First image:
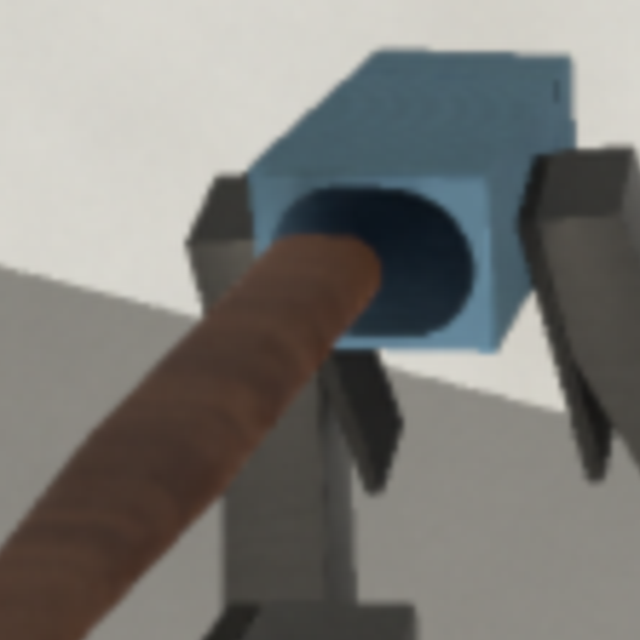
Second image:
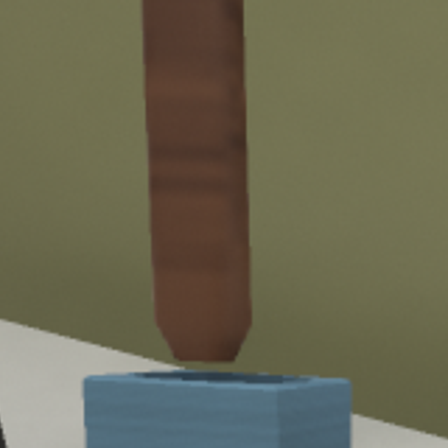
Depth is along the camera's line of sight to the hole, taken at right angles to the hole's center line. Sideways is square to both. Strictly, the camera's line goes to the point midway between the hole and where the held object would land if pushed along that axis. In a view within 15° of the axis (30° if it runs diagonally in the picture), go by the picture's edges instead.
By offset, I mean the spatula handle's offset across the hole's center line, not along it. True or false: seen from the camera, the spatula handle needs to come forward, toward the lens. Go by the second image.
True
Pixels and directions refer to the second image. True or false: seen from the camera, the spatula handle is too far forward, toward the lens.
False
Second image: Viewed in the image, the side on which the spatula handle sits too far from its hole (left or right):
Left
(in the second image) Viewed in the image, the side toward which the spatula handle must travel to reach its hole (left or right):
Right
